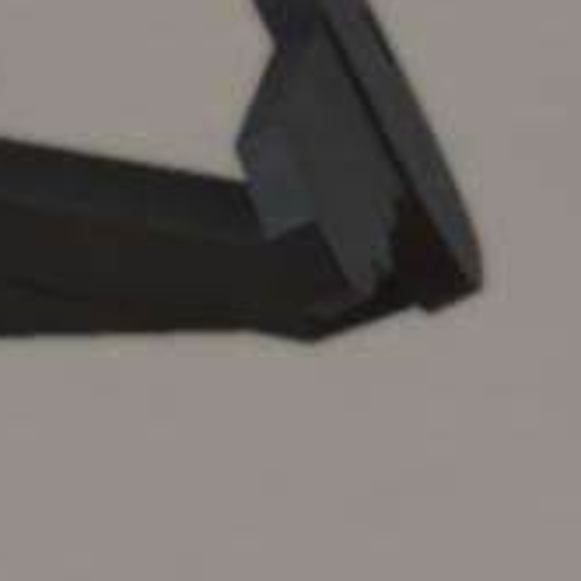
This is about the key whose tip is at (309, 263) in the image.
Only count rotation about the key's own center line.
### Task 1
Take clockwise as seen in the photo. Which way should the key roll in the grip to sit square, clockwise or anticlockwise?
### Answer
clockwise
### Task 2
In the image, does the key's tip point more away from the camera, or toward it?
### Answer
toward
